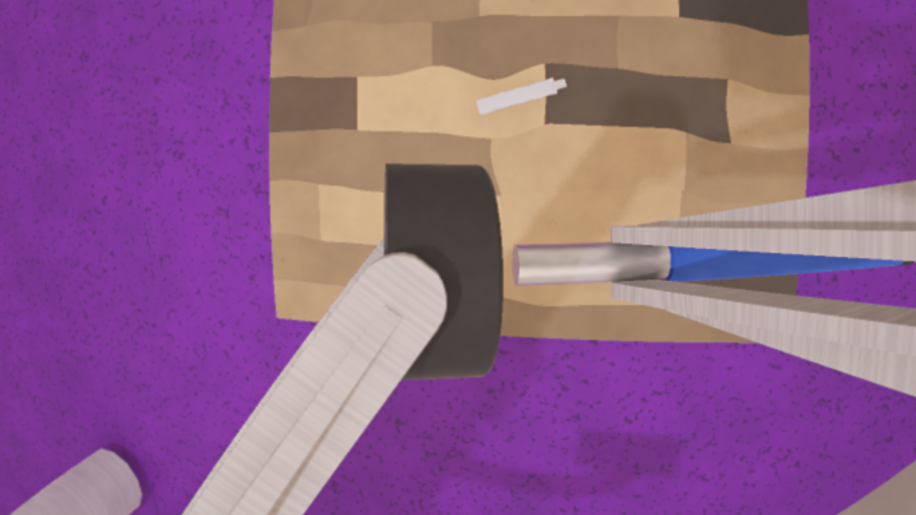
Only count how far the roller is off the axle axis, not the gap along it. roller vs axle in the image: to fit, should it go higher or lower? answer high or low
high
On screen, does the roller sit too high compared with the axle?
No
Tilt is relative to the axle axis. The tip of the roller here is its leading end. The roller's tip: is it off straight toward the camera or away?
Away, by 4°.
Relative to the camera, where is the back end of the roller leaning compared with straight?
Toward the camera
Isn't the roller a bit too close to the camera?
Yes
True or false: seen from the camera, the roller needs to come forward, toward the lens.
False
